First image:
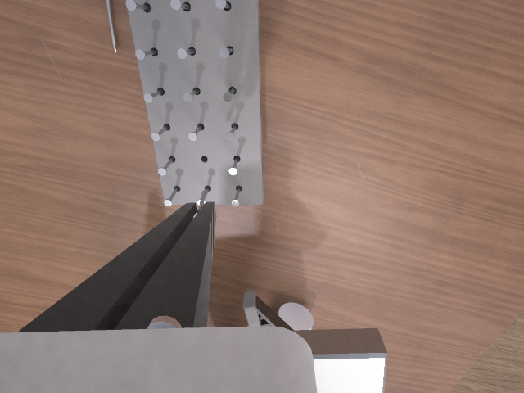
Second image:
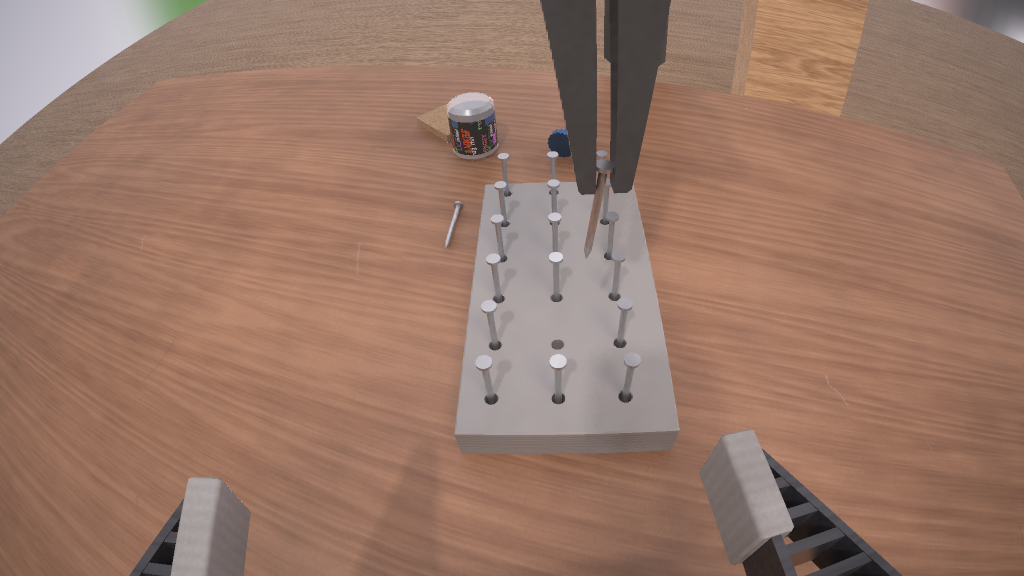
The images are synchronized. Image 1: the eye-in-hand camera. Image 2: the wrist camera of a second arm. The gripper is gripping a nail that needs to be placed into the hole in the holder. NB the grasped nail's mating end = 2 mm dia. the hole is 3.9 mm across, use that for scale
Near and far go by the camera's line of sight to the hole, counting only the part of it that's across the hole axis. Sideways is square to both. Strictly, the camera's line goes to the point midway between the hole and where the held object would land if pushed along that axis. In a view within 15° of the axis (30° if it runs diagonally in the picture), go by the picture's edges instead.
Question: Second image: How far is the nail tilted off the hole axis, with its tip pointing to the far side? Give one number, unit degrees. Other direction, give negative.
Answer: -2
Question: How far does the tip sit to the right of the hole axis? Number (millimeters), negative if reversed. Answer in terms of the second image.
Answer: 7.5
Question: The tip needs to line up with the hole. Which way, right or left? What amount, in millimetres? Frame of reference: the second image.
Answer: left, 7.5 mm
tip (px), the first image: (204, 189)
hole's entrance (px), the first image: (204, 159)
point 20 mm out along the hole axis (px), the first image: (196, 172)
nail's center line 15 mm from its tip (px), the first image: (201, 203)
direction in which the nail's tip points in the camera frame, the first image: [-0.10, -0.44, 0.89]
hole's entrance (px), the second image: (557, 344)
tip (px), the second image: (586, 258)
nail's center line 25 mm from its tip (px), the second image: (602, 175)
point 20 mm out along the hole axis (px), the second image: (557, 301)
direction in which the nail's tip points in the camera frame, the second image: [-0.06, 0.70, 0.71]
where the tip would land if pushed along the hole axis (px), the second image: (582, 347)
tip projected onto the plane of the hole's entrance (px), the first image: (217, 161)
